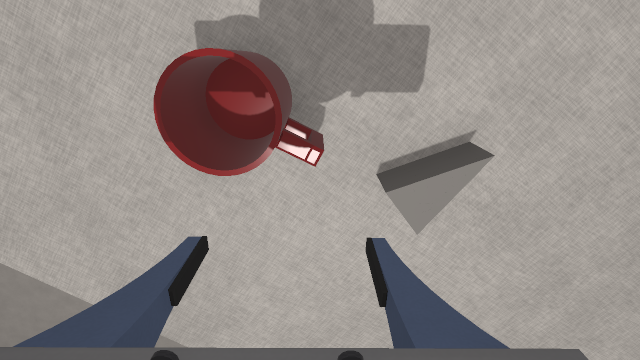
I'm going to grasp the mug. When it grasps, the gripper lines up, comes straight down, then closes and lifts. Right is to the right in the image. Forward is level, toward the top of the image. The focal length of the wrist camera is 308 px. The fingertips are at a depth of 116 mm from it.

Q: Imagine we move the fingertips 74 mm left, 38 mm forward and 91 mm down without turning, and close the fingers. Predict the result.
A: It's held firmly, and lifts cleanly.

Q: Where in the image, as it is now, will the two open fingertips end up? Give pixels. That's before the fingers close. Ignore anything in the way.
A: [125, 105] and [223, 106]

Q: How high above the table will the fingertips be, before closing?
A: 54 mm
